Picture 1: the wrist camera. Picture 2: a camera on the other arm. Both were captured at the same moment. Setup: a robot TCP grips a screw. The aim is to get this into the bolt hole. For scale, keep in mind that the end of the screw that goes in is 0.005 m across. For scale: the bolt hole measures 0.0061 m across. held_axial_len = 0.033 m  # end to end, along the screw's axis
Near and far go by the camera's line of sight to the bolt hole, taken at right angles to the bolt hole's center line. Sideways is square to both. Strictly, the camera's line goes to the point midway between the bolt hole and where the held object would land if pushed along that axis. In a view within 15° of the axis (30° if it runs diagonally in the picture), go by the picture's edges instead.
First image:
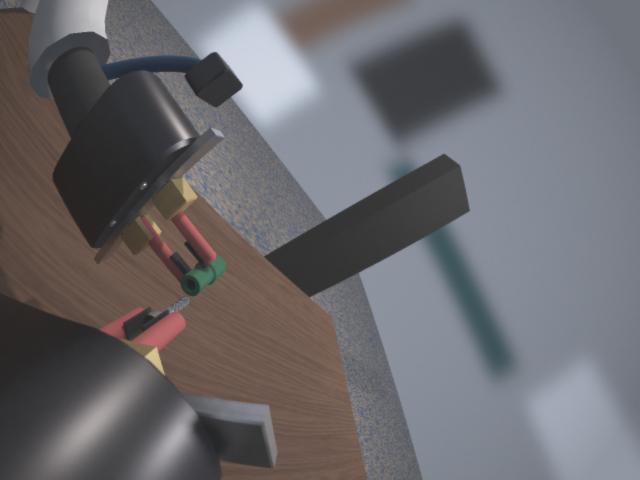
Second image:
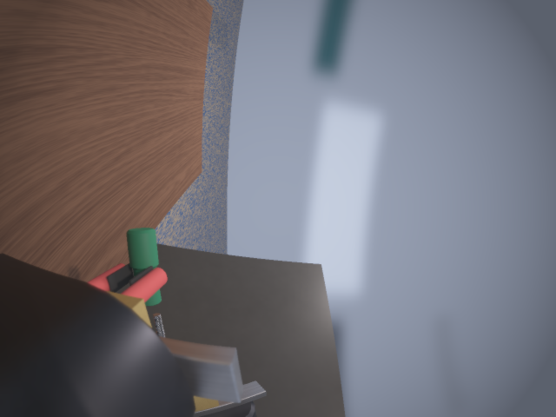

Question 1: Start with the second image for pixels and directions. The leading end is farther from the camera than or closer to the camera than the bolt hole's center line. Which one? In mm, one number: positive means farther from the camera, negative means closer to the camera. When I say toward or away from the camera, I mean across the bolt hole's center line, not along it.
4.0
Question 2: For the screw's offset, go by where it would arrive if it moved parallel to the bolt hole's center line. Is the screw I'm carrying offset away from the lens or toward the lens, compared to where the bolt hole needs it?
It's offset away from the lens.
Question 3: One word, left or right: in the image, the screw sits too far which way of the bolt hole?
right
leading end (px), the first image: [185, 300]
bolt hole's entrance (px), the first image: [190, 285]
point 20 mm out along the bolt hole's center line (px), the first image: [173, 300]
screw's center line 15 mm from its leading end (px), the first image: [171, 310]
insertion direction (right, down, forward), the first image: [0.00, -0.21, 0.98]
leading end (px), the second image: [156, 314]
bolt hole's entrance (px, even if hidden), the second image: [150, 301]
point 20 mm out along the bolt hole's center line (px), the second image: [156, 331]
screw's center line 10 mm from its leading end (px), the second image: [159, 329]
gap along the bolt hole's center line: 10.9 mm
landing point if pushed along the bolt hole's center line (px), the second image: [153, 298]
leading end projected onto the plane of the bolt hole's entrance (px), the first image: [194, 292]
